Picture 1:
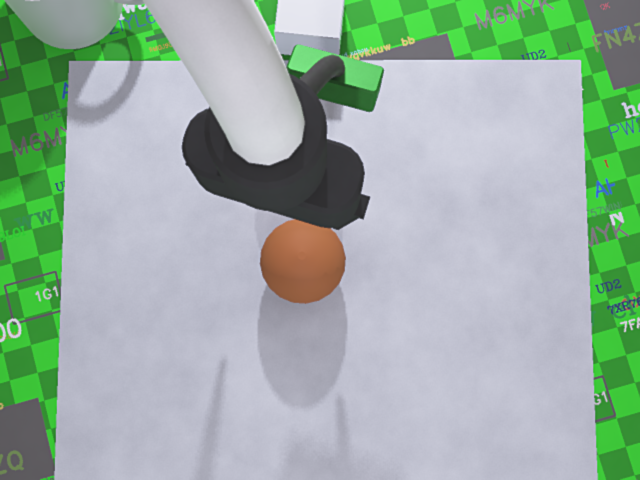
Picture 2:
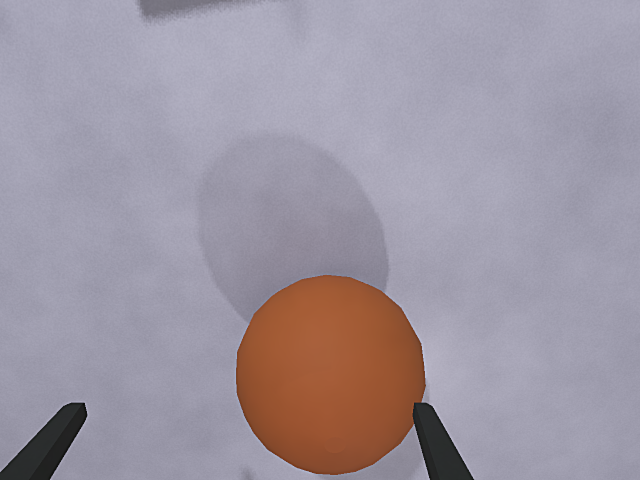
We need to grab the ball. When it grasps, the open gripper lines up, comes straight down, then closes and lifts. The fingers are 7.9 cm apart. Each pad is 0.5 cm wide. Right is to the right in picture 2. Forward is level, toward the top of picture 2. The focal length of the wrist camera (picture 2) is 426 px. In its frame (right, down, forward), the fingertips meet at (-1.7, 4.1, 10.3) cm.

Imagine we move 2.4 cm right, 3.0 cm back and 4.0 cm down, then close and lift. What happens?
It's held firmly, and lifts cleanly.

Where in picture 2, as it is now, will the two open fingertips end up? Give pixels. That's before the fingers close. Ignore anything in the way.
(226, 389) and (447, 389)

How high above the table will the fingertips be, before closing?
4.3 cm

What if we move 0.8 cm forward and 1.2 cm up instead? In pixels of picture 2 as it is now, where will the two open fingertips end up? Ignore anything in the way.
(49, 420) and (429, 420)

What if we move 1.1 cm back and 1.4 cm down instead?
(118, 400) and (399, 401)
